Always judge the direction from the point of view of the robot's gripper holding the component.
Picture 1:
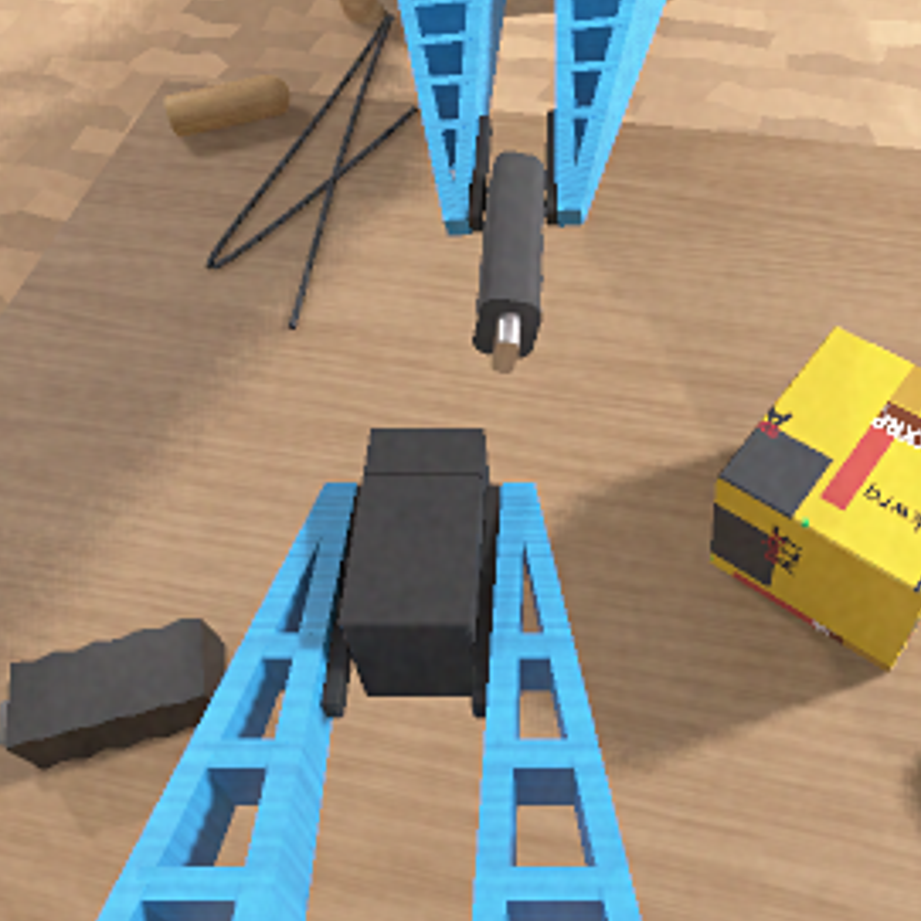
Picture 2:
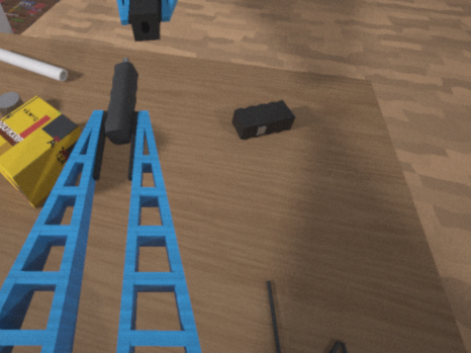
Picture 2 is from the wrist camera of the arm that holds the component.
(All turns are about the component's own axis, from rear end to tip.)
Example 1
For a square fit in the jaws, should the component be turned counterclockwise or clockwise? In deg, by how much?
19 degrees clockwise
